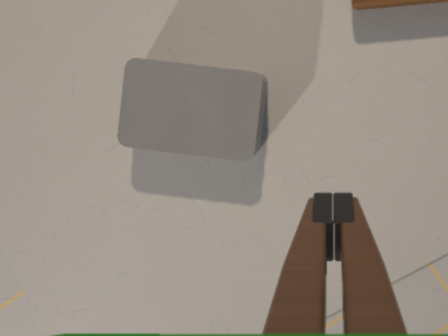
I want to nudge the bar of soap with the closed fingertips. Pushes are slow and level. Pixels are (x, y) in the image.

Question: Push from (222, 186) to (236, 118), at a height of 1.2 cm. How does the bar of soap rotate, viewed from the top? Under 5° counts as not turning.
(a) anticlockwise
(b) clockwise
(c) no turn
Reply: a
